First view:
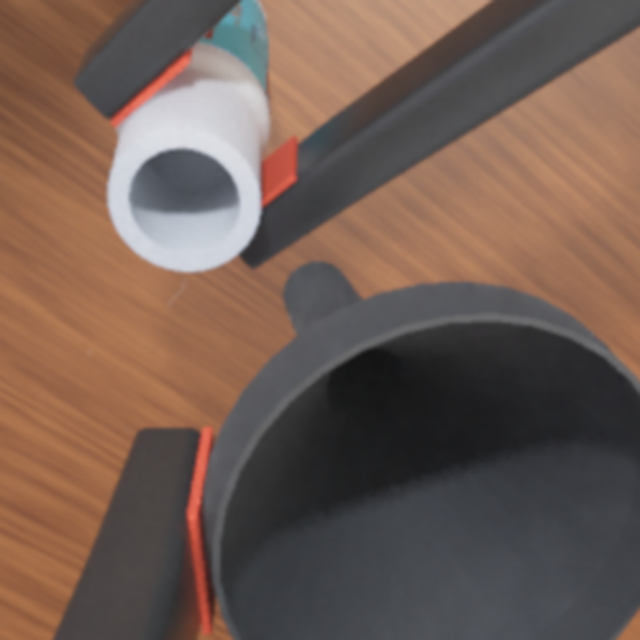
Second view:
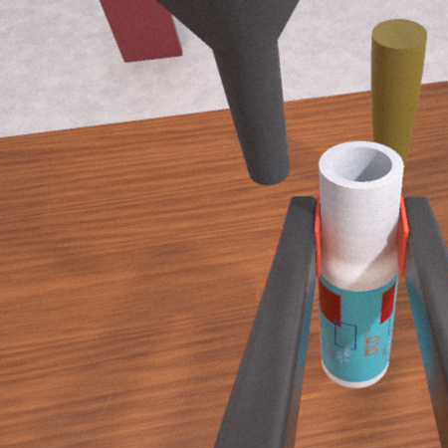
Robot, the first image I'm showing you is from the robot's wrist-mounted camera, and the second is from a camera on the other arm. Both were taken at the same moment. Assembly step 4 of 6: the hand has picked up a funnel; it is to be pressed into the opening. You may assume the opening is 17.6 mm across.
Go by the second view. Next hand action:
Tilt the funnel's tail end 2° to the right and 11° further from the camera, pivoting on its tip. Shift the funnel 25.4 mm to the right and 4.4 mm further from the camera. Then guide it straight in.
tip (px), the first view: (316, 293)
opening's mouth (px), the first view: (184, 201)
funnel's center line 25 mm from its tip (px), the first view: (348, 351)
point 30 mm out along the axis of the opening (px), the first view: (175, 285)
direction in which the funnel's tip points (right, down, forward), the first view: [-0.25, -0.50, 0.83]
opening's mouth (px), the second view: (361, 163)
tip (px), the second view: (269, 170)
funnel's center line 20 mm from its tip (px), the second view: (258, 111)
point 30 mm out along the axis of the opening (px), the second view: (364, 60)
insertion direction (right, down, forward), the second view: [-0.01, 0.74, 0.67]
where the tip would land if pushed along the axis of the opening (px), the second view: (270, 175)
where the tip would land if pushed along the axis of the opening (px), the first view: (315, 289)

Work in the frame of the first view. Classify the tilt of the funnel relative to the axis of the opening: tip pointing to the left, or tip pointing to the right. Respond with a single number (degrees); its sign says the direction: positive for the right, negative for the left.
-9

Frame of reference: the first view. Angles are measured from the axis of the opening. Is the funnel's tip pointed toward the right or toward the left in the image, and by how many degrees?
Toward the left, 9°

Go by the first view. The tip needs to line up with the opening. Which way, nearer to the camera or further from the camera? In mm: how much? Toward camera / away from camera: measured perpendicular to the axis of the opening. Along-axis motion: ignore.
14.5 mm nearer
